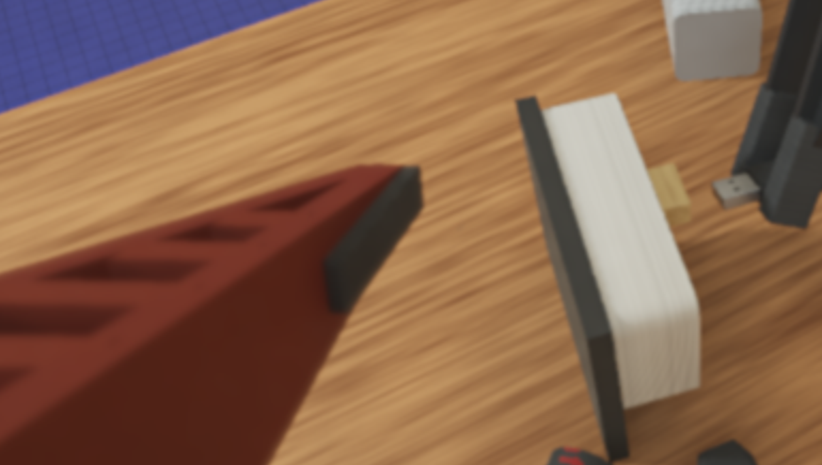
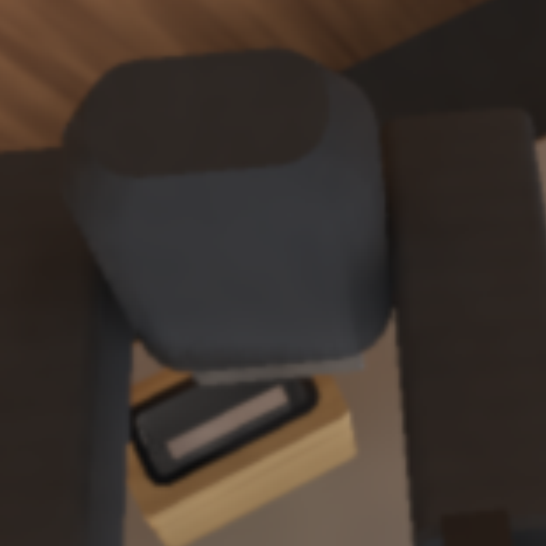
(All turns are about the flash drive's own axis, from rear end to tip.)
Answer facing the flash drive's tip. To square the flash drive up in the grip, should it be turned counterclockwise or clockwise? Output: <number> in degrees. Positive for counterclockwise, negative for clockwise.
0
